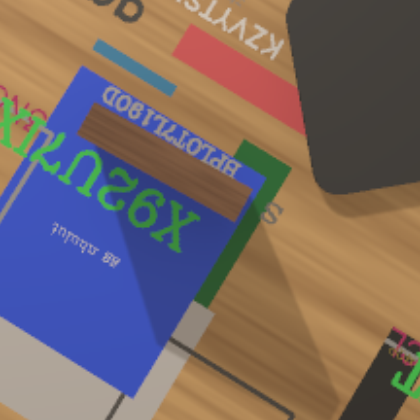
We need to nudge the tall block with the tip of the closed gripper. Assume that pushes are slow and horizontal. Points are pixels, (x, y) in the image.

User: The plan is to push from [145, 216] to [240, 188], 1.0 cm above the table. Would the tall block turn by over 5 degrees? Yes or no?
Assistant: Yes
